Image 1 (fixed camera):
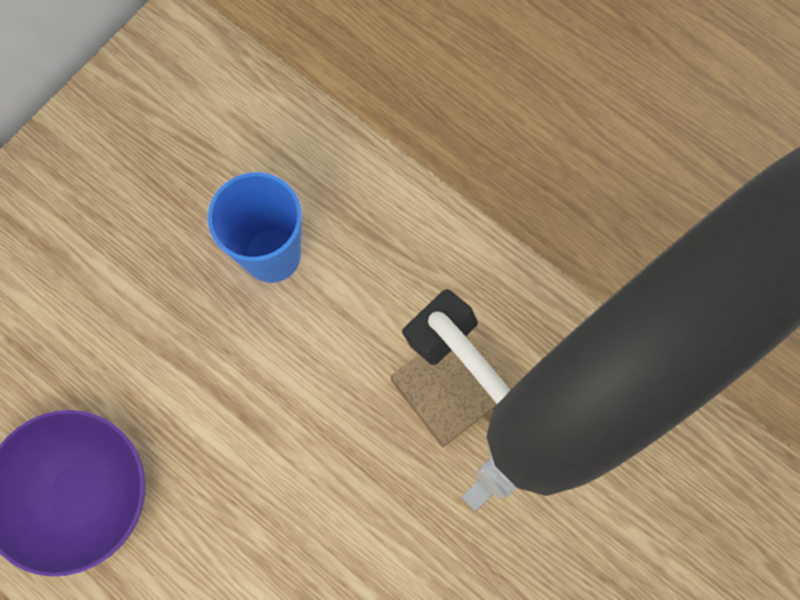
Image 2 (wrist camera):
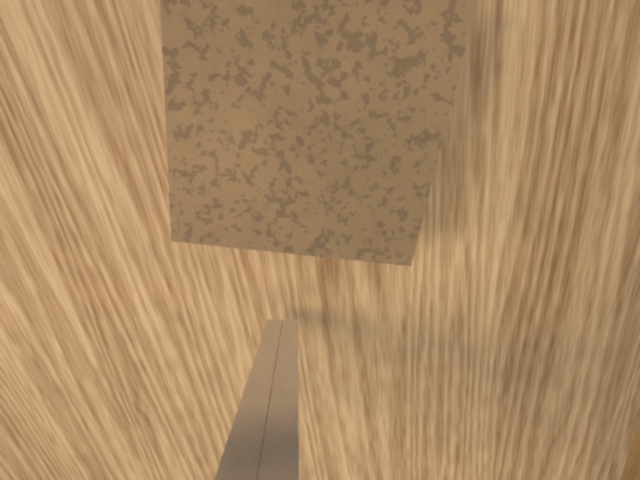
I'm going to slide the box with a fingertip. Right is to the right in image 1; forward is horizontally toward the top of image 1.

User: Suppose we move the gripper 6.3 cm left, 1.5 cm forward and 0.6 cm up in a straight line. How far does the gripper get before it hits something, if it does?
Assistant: About 5.2 cm
